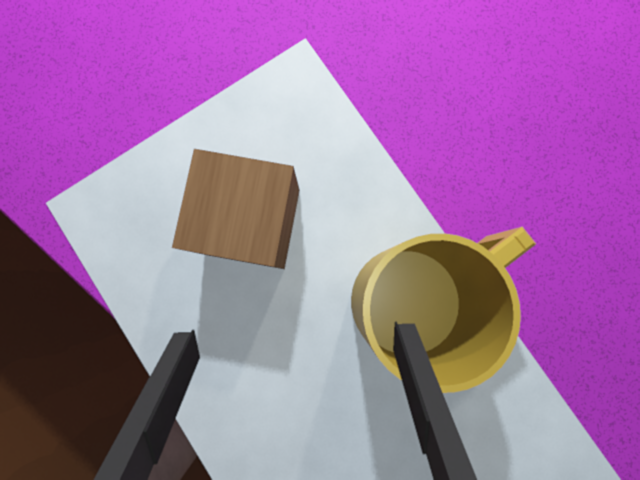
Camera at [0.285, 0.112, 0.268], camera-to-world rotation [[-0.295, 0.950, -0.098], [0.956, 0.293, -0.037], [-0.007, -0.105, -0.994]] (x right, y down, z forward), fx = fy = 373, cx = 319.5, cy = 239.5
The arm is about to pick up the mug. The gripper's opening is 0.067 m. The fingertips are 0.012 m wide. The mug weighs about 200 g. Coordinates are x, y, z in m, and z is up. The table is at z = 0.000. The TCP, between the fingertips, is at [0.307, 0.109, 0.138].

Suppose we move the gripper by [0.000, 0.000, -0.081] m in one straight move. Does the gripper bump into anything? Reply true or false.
true
